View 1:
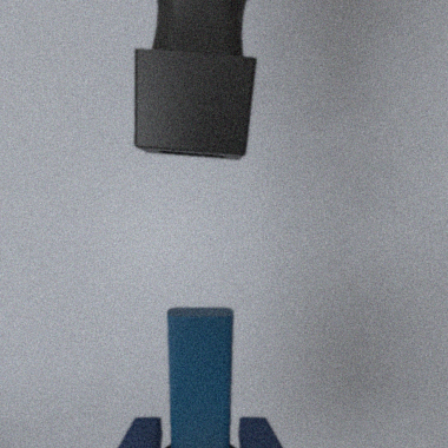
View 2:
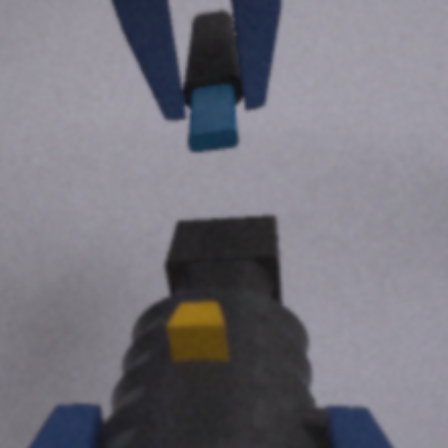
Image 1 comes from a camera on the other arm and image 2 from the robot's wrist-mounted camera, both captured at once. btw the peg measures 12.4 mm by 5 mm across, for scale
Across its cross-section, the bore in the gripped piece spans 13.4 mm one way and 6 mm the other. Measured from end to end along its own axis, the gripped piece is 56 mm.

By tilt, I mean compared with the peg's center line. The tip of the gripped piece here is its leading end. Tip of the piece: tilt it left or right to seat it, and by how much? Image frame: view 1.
Right by 4°
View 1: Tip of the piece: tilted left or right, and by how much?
Left by 4°
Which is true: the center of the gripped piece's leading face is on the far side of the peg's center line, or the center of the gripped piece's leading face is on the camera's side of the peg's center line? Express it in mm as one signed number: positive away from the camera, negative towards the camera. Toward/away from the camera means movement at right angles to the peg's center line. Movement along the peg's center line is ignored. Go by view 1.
+10
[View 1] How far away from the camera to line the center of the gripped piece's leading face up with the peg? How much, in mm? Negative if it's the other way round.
-10
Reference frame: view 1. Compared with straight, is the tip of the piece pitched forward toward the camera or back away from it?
The tip is pitched back away from the camera.
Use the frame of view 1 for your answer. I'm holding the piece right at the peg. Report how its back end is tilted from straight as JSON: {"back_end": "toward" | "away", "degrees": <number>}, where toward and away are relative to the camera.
{"back_end": "toward", "degrees": 4}
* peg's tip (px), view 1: (200, 311)
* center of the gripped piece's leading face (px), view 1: (191, 154)
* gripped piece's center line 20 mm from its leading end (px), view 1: (199, 30)
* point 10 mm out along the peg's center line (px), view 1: (200, 258)
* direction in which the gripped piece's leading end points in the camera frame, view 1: [-0.07, 0.95, 0.31]
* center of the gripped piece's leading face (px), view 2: (228, 244)
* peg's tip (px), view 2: (213, 141)
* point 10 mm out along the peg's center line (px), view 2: (213, 160)
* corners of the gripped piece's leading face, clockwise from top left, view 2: (175, 219), (276, 213), (280, 267), (184, 272)
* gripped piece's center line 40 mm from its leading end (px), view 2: (212, 405)
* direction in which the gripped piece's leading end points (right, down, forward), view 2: [0.10, -0.44, 0.89]
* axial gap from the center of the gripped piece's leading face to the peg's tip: 29 mm
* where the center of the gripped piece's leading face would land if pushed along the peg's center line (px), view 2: (225, 175)
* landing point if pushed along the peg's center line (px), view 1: (192, 296)
